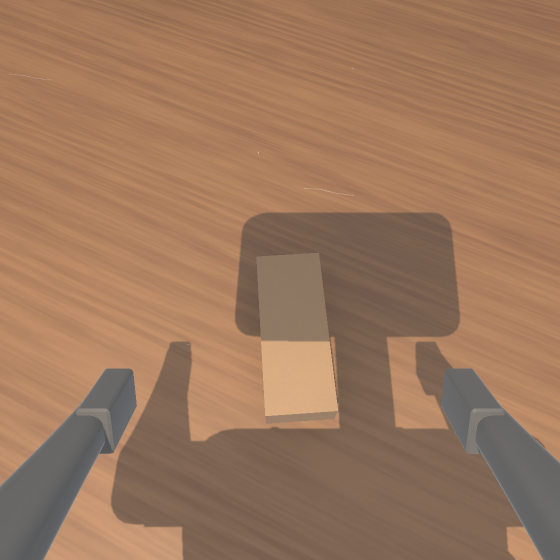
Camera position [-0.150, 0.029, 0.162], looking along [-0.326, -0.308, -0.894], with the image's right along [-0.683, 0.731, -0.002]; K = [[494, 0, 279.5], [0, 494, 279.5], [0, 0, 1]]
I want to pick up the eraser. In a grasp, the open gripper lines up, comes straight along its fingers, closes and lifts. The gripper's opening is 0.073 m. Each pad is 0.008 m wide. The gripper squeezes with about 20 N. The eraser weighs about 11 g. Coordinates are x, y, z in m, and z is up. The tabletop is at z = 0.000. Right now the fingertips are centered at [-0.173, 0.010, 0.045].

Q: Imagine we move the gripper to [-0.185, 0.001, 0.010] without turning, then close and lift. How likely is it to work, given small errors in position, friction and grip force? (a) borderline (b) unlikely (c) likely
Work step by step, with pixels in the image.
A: Open fingertips: [178, 367] and [410, 367]
Their height above the table: 0.010 m
Way in: clear.
The fingers overlap it by 0.006 m from their tips.
Width at the pads: 0.021 m
Once gripped, the pads press on it head-on.
Weight: about 11 g
Center of mass: [293, 334]
The pads can hold that.
Answer: c

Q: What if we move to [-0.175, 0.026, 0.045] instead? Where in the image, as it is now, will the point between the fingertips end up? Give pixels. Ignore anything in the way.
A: [348, 426]

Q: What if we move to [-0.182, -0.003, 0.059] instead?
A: [276, 308]

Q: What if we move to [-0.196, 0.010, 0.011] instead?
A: [337, 361]
